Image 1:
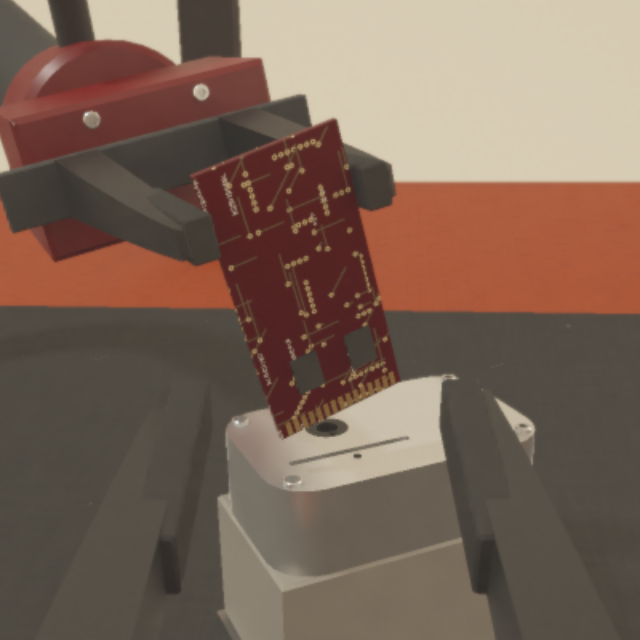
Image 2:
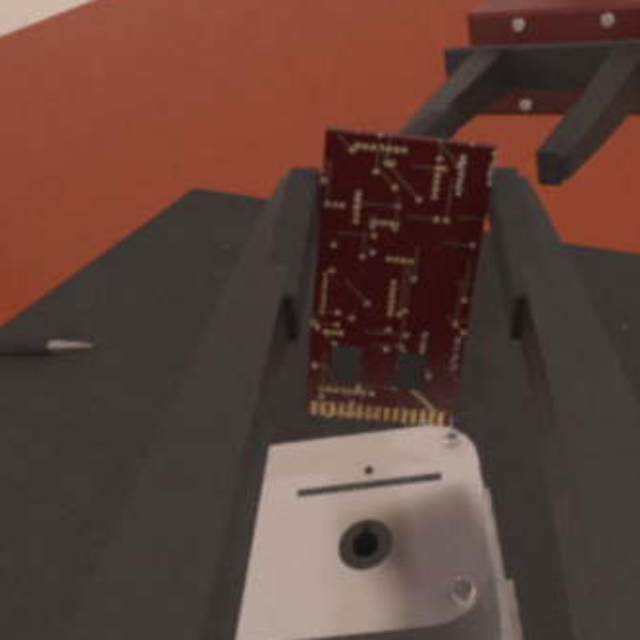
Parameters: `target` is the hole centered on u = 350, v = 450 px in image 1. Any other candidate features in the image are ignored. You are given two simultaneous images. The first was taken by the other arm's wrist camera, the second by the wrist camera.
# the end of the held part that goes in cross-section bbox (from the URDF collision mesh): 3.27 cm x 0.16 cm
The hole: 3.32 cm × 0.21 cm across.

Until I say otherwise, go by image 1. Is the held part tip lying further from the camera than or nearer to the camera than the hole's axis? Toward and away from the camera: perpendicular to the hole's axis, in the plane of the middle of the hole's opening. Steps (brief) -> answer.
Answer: Image 1: bottom at (340, 409), hole at (350, 450)
Image 2: bottom at (378, 418), hole at (368, 484)
Let g be the gap along the axis, d the offset away from image 1's camera, and s the offset to the right in image 1
s ≈ -2.3 mm
In image 1 it looks 9.7 mm out along the axis: 0.89 g + 0.46 d = 9.7
In image 2 it looks 12.1 mm out along the axis: 0.67 g - 0.56 d + 0.49 s = 12.1
Solving: g = 14.3 mm, d = -6.5 mm
Answer: nearer
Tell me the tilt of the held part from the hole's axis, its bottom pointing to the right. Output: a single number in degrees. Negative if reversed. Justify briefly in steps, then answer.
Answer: Bottom at (340, 409)
50 mm back along its center line: (286, 222)
If it were straight, that would be at (338, 202)
The difference has a component of 50.7 px to the left
At about 4.64 px/mm, that's 50.7 / 4.64 = 10.9 mm
Its top leans asin(10.9 / 50) = 13° that way, so its bottom points to the right
Answer: +13
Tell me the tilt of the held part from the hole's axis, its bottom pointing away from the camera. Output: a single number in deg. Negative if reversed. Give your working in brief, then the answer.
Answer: If it were straight, the held part would be seen about 65° from end-on
It's seen about 55° from end-on
Its top leans 65 - 55 = 10° nearer to the camera, so its bottom points further from the camera
Answer: +10
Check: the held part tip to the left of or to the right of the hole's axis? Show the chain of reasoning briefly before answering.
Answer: Bottom at (340, 409), hole at (350, 450)
Gap along the axis ≈ 14.3 mm
Pushed straight in, it lands at (341, 462)
Its miss has a component of 9.3 px to the left
Scale that way ≈ 4.03 px/mm
Offset = 9.3 / 4.03 = 2.3 mm
Answer: left
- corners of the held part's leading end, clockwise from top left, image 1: (278, 437), (397, 379), (401, 382), (281, 440)
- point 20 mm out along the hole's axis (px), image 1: (350, 376)
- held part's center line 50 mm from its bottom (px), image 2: (402, 217)
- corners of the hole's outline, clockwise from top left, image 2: (297, 489), (441, 472), (441, 479), (296, 497)
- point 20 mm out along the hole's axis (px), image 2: (350, 419)
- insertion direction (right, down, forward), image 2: [0.18, 0.89, 0.42]
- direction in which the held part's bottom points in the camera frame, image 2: [-0.10, 0.93, 0.36]
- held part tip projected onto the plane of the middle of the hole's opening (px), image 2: (390, 464)
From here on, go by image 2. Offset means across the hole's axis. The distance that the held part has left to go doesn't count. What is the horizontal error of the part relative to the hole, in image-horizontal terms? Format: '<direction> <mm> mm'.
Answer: right 5.9 mm
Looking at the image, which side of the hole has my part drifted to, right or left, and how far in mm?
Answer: Right, 5.9 mm
